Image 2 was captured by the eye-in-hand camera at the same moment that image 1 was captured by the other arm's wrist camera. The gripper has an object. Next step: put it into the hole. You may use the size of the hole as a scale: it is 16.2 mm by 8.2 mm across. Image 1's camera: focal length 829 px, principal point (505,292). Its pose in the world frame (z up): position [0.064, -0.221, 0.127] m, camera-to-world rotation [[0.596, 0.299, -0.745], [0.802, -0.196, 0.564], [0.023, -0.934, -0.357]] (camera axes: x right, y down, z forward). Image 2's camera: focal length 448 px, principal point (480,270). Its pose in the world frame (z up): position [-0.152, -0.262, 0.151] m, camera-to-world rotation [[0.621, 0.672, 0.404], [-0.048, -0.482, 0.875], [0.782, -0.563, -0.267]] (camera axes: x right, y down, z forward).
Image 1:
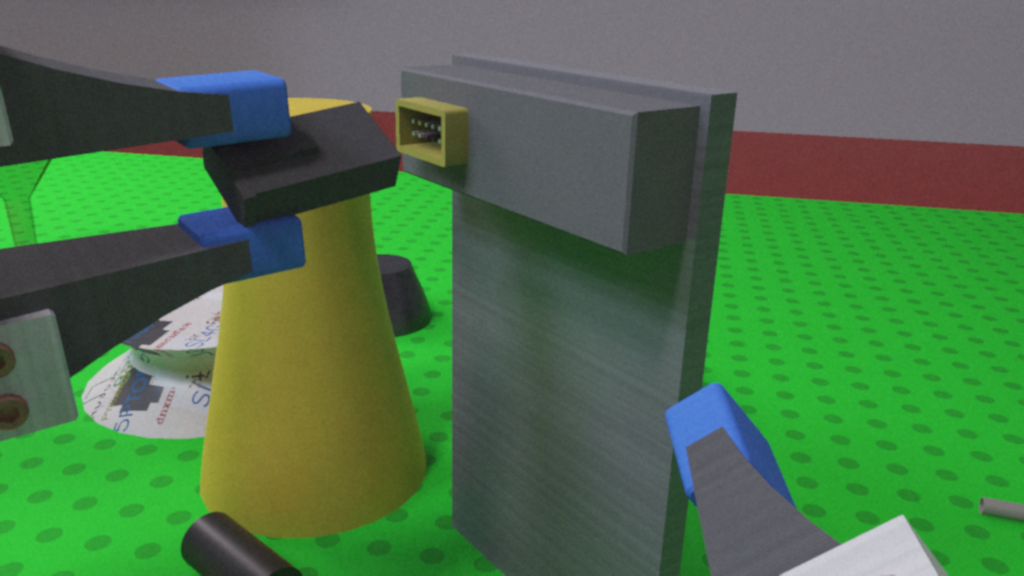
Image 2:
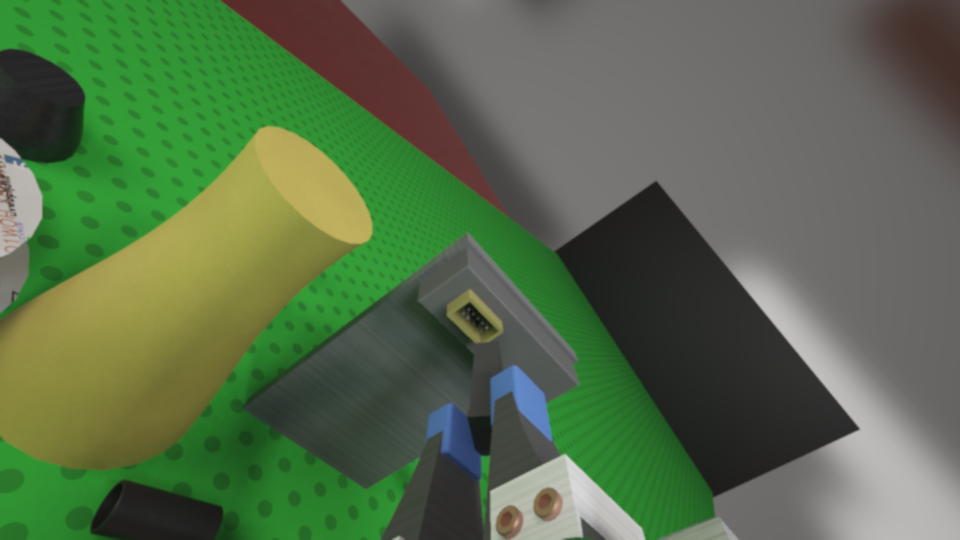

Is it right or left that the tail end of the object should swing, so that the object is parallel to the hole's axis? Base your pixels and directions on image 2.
right
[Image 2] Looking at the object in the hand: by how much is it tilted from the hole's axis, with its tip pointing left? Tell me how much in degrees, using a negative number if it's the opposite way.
-6
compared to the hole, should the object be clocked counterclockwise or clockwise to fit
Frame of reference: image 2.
counterclockwise
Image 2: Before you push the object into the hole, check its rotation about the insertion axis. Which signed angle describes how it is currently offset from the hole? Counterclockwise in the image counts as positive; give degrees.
-30°
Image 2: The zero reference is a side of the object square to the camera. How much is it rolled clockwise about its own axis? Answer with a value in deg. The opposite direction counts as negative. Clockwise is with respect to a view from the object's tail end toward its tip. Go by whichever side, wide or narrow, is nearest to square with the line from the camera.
-9
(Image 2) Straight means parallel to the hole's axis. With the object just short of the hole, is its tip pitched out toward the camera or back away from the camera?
Out toward the camera
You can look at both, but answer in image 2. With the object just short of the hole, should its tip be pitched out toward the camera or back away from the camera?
Back away from the camera
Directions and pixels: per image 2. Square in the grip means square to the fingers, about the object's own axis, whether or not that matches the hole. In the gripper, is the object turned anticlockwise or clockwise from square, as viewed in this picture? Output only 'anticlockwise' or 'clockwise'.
clockwise
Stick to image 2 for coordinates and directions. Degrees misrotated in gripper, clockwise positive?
+30°
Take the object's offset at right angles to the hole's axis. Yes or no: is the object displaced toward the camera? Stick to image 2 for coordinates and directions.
No
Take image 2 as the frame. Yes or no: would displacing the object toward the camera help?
Yes
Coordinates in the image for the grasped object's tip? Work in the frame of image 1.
(378,143)
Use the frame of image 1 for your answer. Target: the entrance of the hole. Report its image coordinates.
(419,131)
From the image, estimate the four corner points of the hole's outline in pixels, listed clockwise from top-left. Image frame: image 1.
(398,105), (441,116), (441,159), (399,145)
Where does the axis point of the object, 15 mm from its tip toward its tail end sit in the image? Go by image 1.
(303,162)
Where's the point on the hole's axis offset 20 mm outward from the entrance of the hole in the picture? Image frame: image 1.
(326,141)
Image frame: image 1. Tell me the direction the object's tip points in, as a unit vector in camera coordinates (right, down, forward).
[0.80, -0.31, 0.51]
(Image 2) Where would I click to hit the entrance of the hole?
(475,323)
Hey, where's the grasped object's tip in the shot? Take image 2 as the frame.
(490,359)
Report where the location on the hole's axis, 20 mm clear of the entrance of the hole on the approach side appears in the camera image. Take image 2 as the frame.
(477,361)
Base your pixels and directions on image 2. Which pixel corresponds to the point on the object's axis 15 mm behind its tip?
(488,395)
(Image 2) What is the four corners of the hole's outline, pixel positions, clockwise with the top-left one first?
(451,314), (469,301), (499,331), (480,343)
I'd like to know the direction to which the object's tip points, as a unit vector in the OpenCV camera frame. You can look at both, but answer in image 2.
[0.05, -0.55, 0.83]
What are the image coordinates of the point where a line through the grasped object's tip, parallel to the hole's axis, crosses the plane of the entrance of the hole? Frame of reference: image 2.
(487,335)
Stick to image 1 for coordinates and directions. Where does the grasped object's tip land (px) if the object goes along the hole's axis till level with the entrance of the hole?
(437,137)
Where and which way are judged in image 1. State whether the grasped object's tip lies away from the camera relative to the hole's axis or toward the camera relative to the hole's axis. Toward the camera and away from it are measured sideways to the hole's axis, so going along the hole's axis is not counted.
toward
